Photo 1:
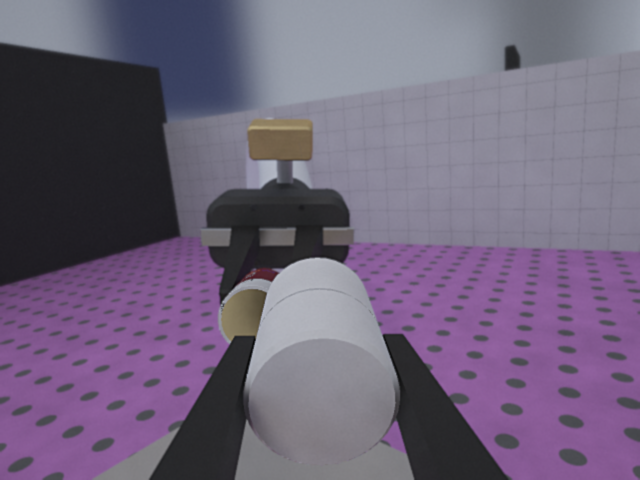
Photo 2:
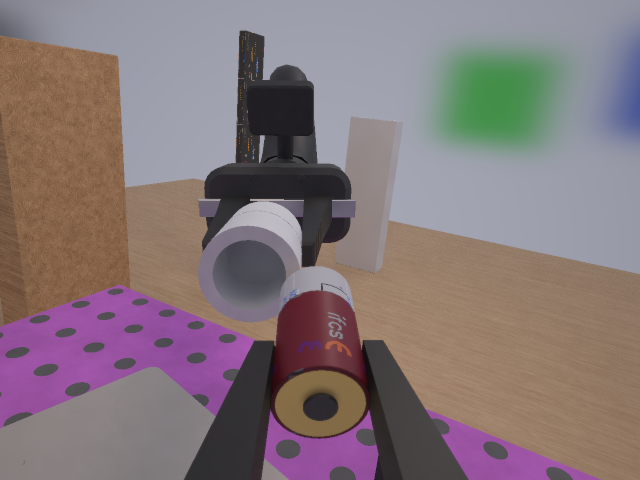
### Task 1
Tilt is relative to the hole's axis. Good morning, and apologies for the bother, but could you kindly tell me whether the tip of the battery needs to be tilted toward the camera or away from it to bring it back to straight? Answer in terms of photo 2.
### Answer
Away
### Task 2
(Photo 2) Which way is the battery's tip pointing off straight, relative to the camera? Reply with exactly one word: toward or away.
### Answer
toward
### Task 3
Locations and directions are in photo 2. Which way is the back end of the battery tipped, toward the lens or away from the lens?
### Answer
Away from the lens
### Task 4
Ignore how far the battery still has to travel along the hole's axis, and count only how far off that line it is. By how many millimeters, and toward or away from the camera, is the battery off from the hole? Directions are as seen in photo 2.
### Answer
2.4 mm away from the camera.
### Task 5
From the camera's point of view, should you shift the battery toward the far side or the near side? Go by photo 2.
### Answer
The near side
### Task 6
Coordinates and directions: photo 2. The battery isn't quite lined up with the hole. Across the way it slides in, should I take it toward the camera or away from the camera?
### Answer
toward
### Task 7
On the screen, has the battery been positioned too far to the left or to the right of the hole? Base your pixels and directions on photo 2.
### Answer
It has been positioned too far to the right.
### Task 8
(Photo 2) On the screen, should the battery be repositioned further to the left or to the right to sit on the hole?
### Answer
It should be repositioned further to the left.
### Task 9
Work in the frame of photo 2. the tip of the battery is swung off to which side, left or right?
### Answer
left
